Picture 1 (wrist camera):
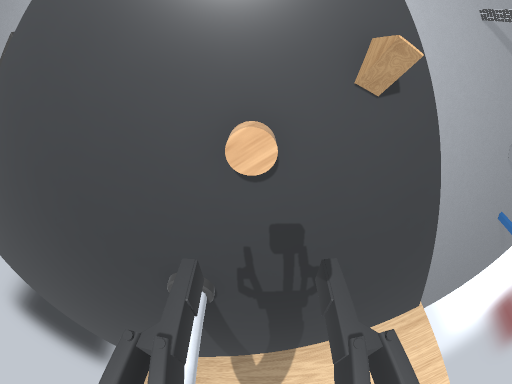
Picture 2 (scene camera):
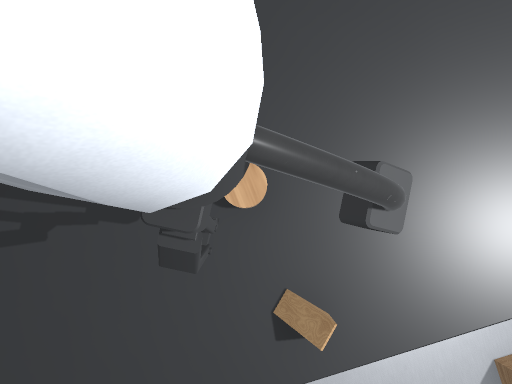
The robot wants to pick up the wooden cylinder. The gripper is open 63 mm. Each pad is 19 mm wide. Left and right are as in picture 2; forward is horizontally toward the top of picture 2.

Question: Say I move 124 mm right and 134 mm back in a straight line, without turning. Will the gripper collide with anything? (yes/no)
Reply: no
